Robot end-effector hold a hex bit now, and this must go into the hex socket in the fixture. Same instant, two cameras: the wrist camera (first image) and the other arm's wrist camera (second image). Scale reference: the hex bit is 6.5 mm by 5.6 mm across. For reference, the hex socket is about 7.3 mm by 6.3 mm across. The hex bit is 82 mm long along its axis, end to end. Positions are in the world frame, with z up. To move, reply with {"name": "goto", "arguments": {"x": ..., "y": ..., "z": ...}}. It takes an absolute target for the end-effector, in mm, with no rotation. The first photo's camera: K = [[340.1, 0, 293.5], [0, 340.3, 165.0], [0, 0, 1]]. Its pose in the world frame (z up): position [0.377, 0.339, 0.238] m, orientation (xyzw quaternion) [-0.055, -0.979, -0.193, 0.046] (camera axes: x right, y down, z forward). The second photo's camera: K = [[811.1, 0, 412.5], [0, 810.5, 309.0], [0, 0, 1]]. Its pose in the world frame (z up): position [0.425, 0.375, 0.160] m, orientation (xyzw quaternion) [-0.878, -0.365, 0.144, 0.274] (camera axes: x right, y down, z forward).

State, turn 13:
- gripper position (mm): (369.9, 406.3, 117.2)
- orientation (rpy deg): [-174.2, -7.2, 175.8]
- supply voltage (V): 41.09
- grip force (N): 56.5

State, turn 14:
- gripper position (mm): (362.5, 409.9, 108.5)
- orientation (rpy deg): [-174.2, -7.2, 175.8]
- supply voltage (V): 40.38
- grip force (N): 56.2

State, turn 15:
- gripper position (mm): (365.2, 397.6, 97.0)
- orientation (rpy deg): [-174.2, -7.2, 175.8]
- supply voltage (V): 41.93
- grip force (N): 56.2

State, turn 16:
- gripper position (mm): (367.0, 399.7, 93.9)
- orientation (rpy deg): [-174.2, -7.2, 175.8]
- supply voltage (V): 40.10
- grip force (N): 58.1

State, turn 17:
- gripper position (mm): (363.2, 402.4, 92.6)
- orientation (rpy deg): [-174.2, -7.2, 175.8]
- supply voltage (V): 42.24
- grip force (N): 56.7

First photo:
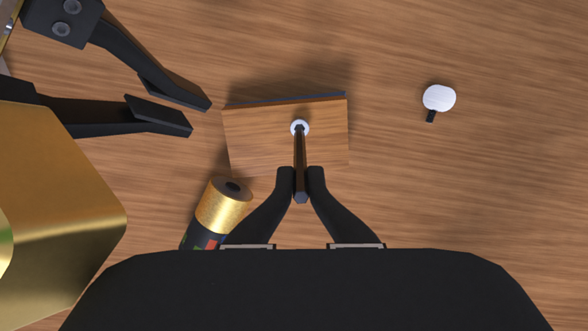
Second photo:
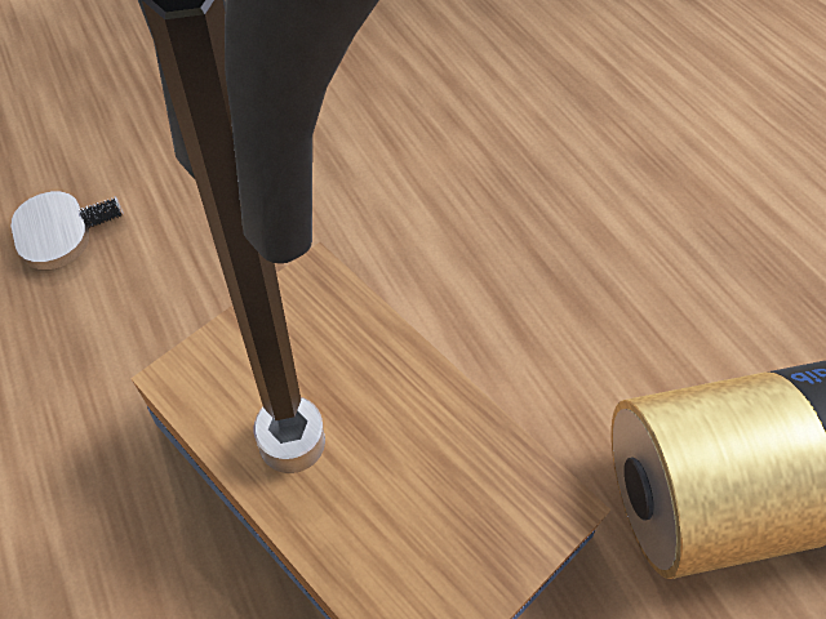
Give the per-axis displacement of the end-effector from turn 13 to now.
(-6.7, -3.9, -24.6)
